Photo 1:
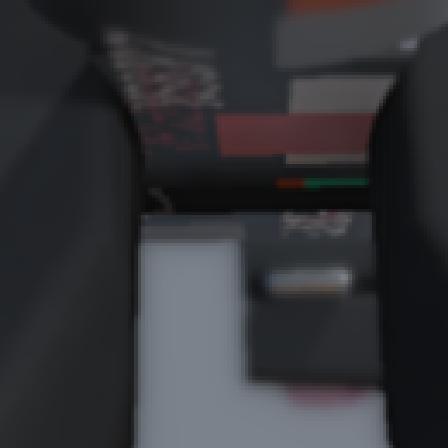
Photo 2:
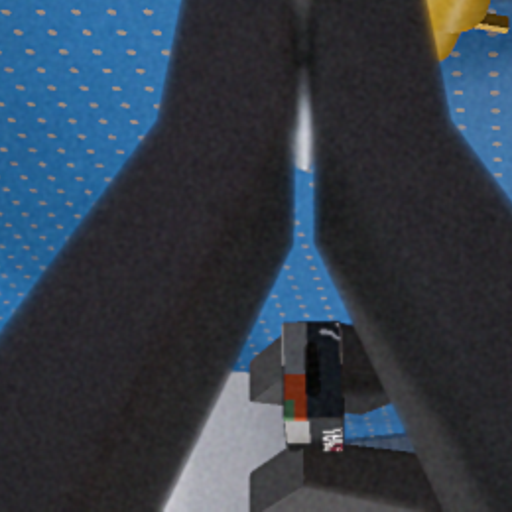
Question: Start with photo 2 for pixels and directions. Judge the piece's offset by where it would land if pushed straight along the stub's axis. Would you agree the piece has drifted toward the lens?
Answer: No
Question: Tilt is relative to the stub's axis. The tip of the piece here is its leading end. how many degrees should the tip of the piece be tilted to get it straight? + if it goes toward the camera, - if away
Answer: +2°
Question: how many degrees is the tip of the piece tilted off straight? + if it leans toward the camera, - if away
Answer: -2°
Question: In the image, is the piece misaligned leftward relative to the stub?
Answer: No
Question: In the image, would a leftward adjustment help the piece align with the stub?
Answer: Yes
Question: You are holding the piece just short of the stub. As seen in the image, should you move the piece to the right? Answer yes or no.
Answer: No
